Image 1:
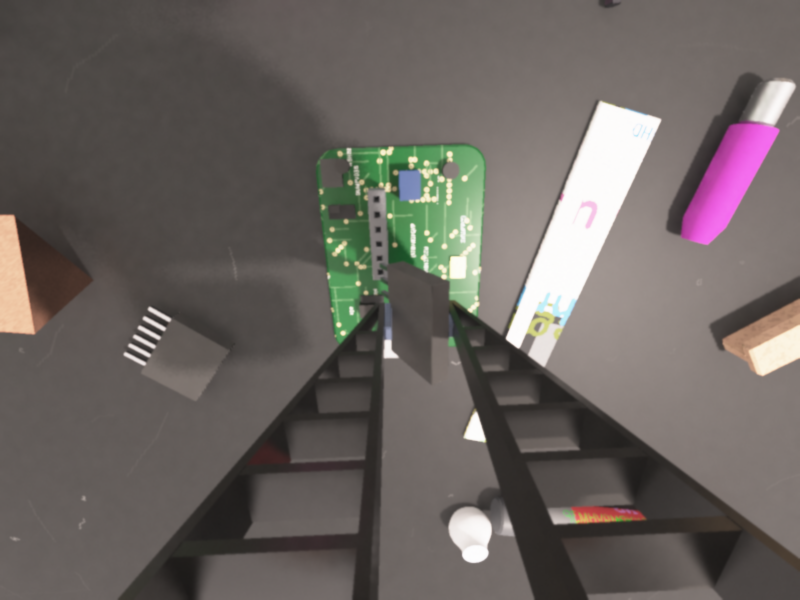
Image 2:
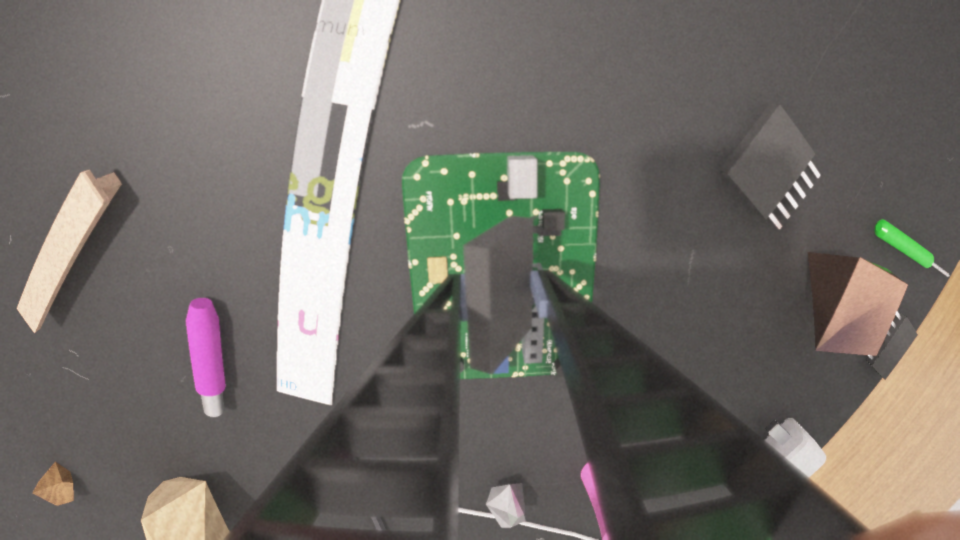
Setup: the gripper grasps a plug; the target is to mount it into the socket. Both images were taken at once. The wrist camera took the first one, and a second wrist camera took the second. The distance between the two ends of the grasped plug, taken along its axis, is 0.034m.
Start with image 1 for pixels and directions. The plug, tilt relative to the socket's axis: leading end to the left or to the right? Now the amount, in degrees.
left, 29 degrees

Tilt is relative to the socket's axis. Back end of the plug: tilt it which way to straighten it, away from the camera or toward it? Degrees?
Away from the camera, 4°

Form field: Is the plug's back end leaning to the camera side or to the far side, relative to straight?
The back end leans 4° to the camera side.

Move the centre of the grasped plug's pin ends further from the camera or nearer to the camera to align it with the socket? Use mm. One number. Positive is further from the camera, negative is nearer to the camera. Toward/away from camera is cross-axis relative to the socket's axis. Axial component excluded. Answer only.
-21.4

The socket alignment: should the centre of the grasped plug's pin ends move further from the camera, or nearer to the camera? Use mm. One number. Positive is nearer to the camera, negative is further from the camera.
21.4

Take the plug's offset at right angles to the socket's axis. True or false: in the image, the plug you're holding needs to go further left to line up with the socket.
True
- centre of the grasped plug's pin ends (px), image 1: (383, 298)
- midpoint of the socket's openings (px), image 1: (378, 237)
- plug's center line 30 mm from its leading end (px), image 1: (432, 330)
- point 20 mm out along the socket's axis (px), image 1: (376, 251)
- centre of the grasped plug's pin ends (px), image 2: (535, 261)
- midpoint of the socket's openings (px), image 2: (534, 322)
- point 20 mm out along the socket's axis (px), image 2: (544, 358)
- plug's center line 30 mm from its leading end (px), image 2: (486, 306)
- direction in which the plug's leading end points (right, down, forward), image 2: [0.47, -0.36, 0.81]
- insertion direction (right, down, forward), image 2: [-0.02, -0.39, 0.92]
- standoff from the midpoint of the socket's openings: 3.2 mm
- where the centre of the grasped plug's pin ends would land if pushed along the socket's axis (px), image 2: (533, 257)
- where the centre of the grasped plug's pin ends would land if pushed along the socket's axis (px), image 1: (383, 295)
